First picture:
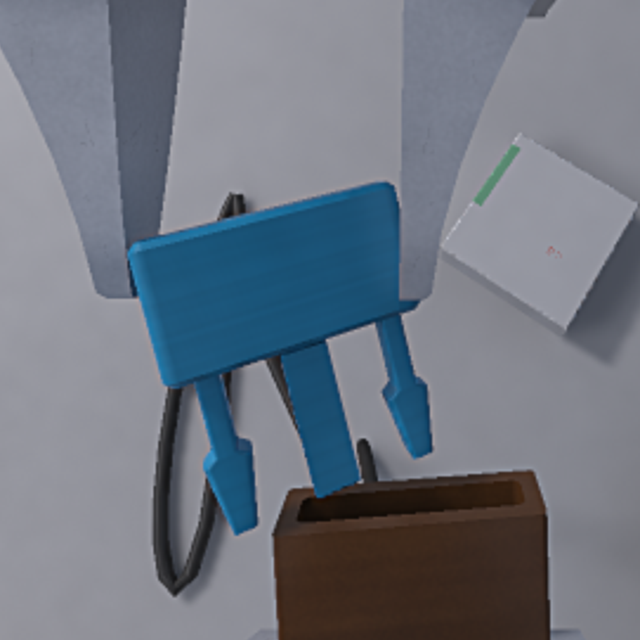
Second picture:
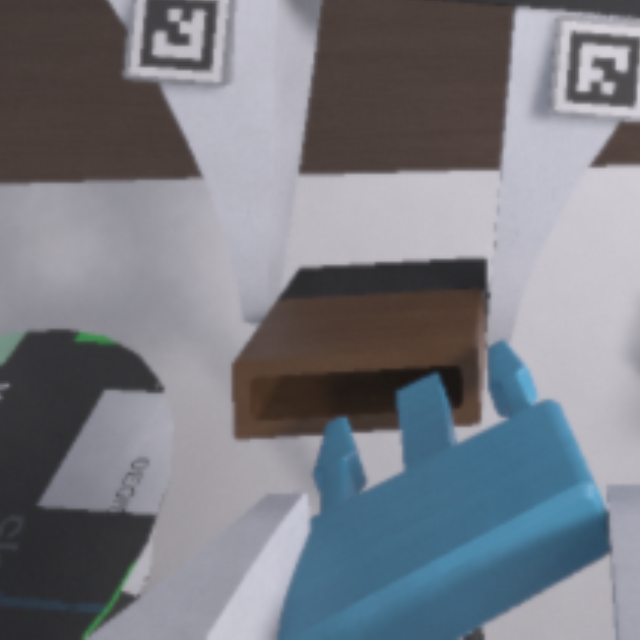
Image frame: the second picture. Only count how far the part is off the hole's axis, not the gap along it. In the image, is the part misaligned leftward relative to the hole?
No
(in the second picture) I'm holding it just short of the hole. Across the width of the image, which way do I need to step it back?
To the left.
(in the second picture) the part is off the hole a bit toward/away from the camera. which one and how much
toward, 4.3 mm
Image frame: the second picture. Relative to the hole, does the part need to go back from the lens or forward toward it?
Back from the lens, 4.3 mm.
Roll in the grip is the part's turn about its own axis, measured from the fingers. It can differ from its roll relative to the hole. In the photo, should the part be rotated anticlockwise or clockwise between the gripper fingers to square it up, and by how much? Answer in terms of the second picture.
It should be rotated 17.6° clockwise between the fingers.
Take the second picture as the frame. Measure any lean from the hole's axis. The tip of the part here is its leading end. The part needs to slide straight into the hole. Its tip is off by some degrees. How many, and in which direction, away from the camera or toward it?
3.4 degrees, away from the camera.
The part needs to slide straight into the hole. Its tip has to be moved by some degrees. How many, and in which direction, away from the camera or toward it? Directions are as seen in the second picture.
3.4 degrees, toward the camera.
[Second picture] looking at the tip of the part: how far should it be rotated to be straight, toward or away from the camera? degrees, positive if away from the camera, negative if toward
-3.4°
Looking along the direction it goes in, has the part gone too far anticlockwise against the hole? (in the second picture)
Yes
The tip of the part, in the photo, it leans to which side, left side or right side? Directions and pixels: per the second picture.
left
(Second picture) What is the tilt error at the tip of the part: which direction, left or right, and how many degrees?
Left, 10.2°
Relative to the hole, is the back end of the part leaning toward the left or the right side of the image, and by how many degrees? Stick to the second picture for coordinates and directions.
Toward the right side, 10.2 degrees
